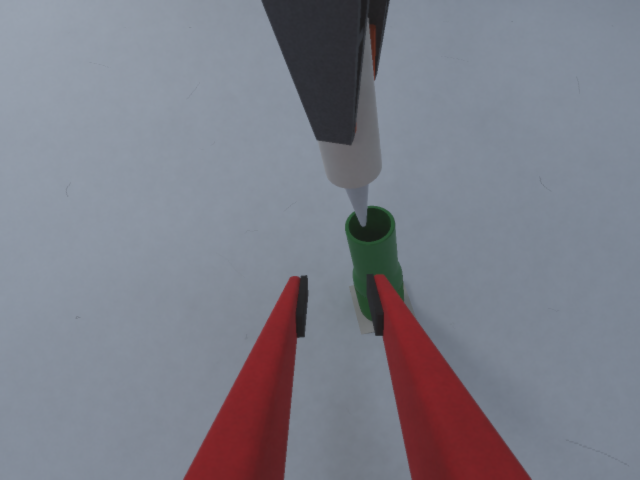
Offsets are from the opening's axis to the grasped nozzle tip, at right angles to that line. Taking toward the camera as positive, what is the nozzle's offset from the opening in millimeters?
5 mm
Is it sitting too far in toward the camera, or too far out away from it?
Too far in toward the camera
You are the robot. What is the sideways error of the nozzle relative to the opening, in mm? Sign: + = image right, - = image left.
-2 mm
